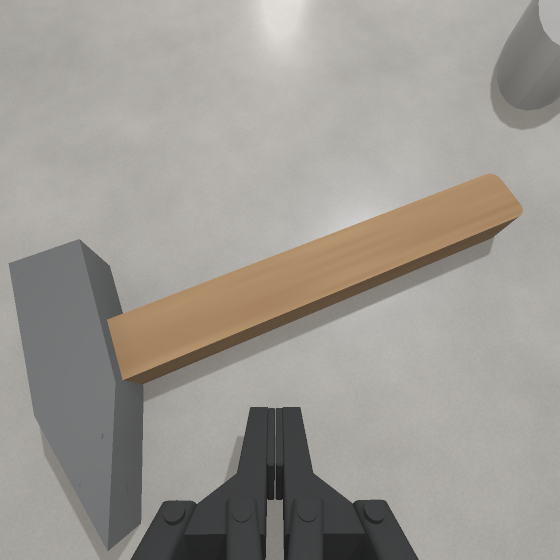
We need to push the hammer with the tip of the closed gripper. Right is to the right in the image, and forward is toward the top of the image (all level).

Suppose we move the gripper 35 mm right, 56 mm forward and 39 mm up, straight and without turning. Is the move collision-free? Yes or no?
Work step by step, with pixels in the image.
Path of the gripper's tip: (275, 424) to (403, 208)
Height above the table: 11 mm to 50 mm
Nothing is in the way.
Answer: Yes

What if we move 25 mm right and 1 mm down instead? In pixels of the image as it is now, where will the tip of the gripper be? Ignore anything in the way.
(353, 424)

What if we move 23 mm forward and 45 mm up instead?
(275, 318)
